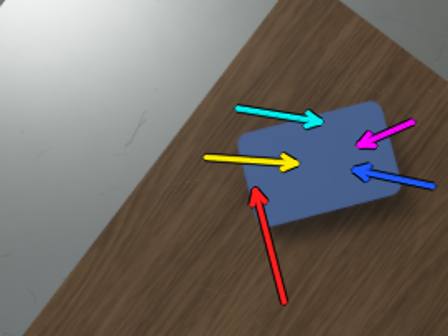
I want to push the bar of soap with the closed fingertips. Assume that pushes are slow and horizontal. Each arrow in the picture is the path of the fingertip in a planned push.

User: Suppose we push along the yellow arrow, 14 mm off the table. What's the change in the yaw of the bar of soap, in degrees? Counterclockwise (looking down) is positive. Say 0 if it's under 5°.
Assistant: 0
